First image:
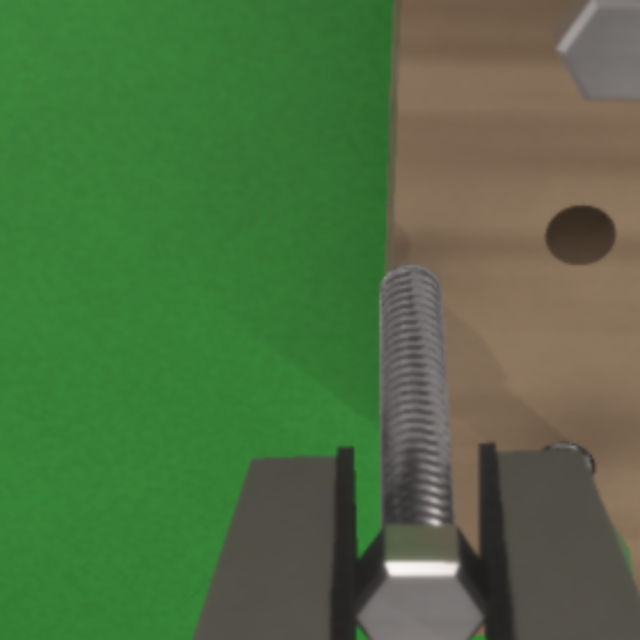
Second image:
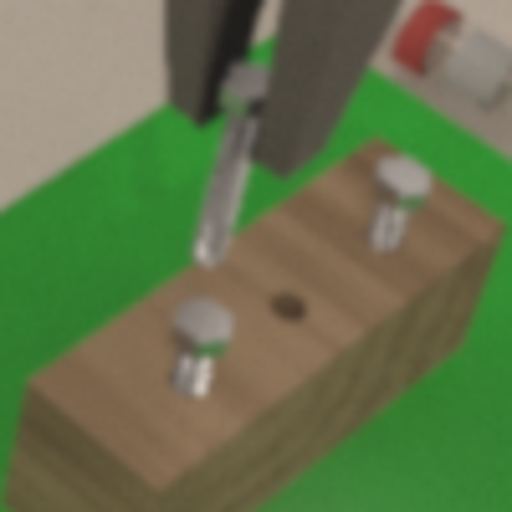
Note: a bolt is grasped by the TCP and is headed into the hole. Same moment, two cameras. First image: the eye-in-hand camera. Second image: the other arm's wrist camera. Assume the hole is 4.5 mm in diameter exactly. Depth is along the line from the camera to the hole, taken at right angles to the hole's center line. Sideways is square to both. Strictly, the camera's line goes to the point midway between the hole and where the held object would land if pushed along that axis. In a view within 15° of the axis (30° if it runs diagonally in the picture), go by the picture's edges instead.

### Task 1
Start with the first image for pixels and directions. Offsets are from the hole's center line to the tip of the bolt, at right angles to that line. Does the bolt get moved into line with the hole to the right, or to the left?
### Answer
right
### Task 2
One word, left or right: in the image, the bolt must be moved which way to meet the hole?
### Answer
right
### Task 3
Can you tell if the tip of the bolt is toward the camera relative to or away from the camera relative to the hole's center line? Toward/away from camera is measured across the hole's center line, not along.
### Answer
Away
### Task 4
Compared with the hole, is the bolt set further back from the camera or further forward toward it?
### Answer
Further back
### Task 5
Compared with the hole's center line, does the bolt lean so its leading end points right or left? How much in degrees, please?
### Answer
0 deg
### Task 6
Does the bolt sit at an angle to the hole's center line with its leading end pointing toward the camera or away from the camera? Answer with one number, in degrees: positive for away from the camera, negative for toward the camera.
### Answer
0
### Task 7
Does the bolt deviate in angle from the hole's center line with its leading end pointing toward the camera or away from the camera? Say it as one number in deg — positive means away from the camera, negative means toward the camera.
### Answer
0
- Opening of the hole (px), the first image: [580, 235]
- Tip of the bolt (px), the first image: [410, 288]
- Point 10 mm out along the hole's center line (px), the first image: [597, 327]
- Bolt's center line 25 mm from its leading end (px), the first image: [418, 563]
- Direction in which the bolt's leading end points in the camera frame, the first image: [-0.03, -0.43, 0.90]
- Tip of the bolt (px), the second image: [207, 255]
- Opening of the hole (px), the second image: [288, 306]
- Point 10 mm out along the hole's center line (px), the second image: [306, 249]
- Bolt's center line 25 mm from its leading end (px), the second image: [247, 104]
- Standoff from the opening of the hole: 1.9 mm
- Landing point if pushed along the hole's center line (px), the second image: [204, 266]
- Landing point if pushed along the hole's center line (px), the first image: [410, 271]
